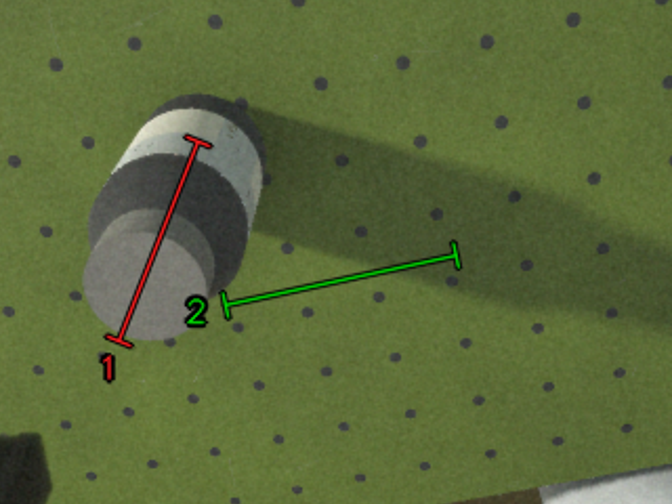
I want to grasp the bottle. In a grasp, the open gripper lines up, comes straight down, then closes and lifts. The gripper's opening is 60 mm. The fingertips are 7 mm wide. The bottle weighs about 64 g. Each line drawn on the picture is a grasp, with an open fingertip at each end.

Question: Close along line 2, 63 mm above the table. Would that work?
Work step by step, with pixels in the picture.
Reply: Open fingertips: (225, 305) and (456, 255)
Way in: a finger hits the bottle at (202, 300).
Answer: No.
